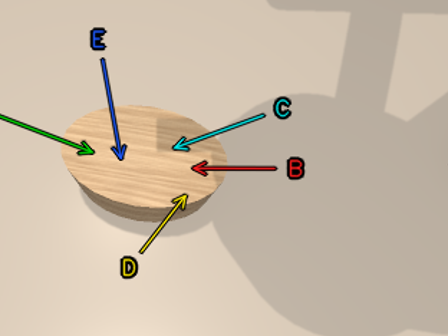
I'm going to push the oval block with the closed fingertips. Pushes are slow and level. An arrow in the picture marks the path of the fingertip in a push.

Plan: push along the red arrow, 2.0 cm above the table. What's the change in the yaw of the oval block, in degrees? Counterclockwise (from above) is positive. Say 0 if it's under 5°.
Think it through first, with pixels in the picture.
The push goes from [275, 168] to [193, 168].
In the picture, it goes mostly left.
The center of mass is at [144, 170].
The push's line passes through the center of mass.
Pushing left, through the center of mass, slides it with almost no turn.
Answer: 0
